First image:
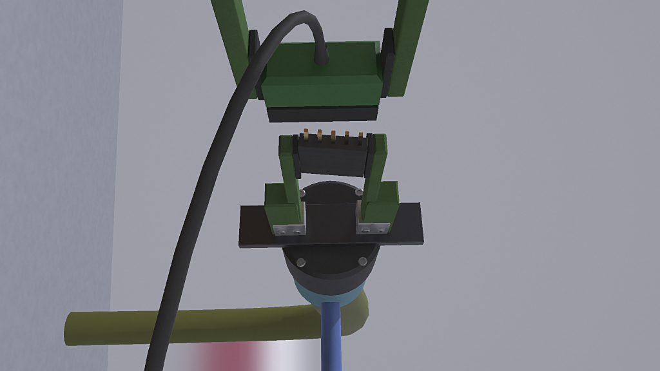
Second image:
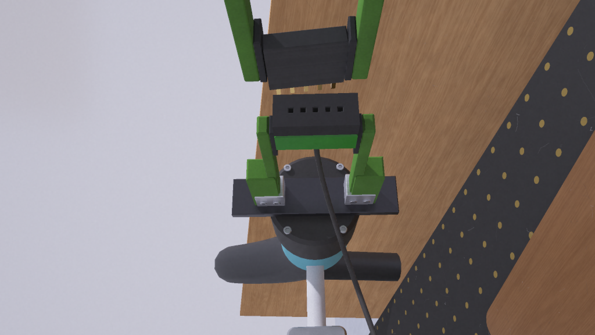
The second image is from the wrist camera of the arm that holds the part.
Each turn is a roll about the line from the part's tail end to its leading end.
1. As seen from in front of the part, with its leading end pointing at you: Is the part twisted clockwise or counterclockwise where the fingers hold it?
Clockwise

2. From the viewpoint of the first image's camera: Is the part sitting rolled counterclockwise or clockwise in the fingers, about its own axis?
Clockwise
